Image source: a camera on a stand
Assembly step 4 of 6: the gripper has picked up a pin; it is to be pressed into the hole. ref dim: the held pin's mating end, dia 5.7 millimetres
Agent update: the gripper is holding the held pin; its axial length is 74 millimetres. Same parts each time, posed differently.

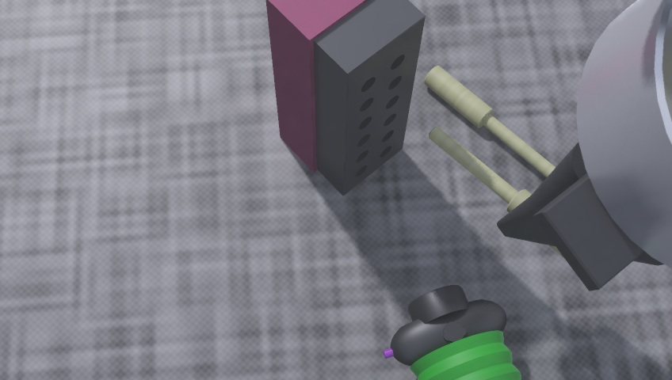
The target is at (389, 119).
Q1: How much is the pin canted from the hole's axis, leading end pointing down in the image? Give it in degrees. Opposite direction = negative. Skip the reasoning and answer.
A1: 4
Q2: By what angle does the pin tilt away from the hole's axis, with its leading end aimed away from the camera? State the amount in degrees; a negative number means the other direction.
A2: 3
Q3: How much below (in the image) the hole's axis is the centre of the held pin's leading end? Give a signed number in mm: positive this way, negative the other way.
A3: -8.2
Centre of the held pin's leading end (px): (432, 131)
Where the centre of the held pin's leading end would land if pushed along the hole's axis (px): (403, 103)

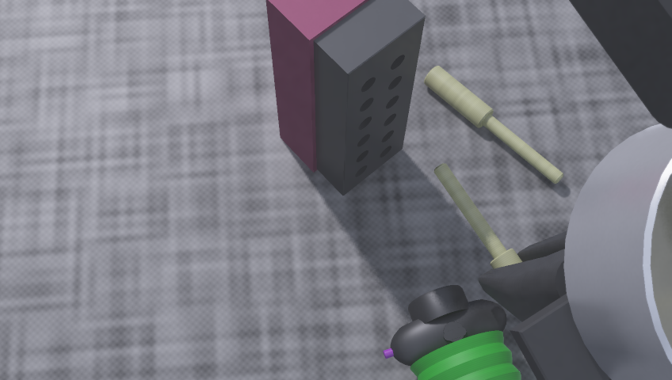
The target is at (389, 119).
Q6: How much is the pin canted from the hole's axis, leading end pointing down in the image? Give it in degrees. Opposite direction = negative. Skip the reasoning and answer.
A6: -11
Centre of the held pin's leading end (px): (439, 166)
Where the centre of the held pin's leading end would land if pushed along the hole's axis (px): (391, 120)

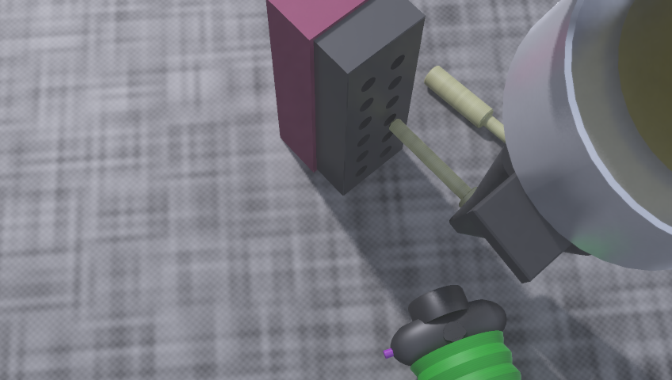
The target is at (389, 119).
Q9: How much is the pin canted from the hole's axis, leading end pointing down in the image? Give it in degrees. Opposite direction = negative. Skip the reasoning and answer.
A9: 0
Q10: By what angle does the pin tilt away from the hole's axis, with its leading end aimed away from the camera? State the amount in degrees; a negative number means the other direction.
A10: 0
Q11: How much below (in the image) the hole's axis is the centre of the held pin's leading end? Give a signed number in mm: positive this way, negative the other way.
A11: 0.0
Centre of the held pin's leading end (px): (393, 123)
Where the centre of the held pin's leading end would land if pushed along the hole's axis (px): (389, 119)

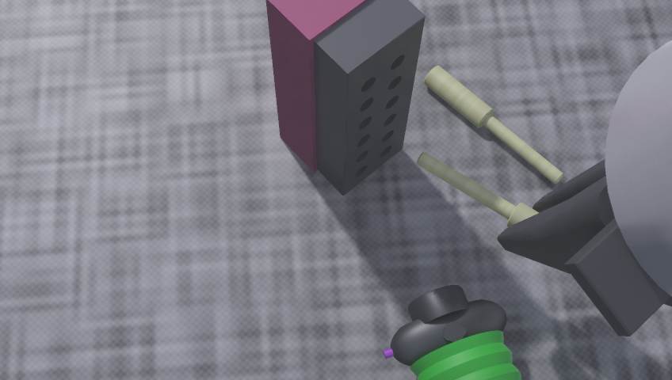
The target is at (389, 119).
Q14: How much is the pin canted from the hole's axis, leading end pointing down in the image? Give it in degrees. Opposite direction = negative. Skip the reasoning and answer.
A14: 13
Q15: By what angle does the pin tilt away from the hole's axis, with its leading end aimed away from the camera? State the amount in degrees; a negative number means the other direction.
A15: -3
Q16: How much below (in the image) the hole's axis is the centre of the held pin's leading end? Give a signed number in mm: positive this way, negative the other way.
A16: 2.2
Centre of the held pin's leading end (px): (420, 157)
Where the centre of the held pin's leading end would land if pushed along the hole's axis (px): (385, 123)

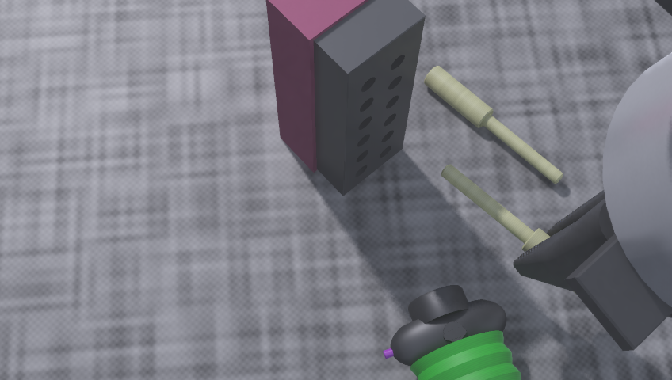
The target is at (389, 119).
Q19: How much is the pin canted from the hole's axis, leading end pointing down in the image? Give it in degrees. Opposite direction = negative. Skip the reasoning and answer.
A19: 5
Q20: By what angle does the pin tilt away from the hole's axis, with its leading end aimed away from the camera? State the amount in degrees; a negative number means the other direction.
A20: -3
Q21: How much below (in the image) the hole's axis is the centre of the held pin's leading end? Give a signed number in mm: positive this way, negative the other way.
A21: -1.2
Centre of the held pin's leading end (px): (444, 169)
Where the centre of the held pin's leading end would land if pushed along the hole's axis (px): (393, 118)

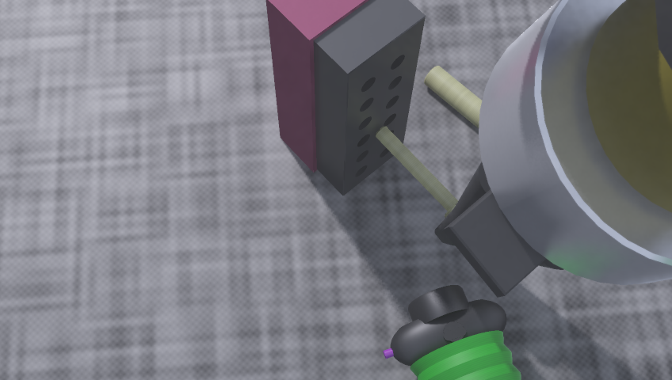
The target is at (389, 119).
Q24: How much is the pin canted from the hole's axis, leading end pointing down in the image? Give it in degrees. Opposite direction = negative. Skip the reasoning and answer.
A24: -1
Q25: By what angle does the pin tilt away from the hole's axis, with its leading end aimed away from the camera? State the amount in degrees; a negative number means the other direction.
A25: -7
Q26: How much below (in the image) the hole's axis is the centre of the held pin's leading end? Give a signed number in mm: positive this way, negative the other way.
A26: 5.7
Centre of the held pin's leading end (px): (379, 130)
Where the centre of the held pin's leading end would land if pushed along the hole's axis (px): (378, 129)

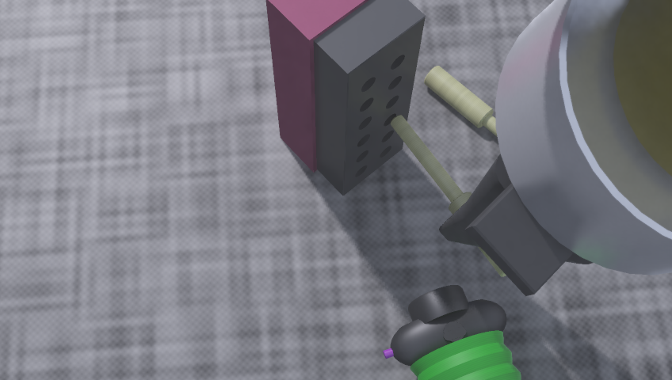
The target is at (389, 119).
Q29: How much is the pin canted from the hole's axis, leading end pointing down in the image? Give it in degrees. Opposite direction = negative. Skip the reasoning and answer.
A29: -7
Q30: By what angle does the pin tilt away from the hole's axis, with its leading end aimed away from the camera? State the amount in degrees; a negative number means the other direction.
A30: 3
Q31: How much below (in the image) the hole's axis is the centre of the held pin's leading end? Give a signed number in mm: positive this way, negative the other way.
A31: -1.7
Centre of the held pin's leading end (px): (395, 119)
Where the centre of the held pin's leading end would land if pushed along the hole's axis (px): (392, 116)

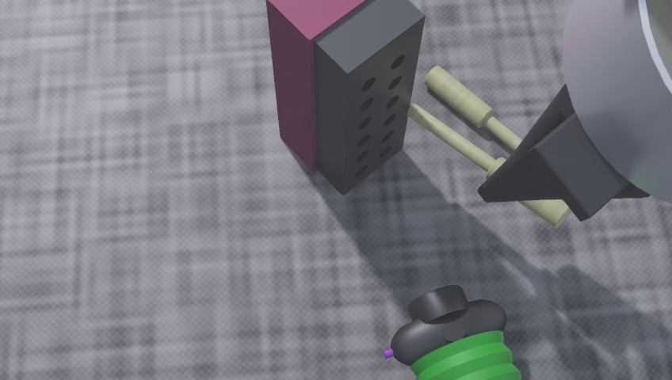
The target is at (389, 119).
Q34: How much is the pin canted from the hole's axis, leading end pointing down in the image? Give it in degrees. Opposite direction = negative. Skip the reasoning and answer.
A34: 8
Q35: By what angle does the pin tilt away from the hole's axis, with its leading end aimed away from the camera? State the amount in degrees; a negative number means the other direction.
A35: 2
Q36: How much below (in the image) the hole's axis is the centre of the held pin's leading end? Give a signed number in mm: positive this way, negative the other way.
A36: -8.6
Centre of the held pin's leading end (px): (410, 109)
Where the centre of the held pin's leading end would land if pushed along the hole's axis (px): (409, 108)
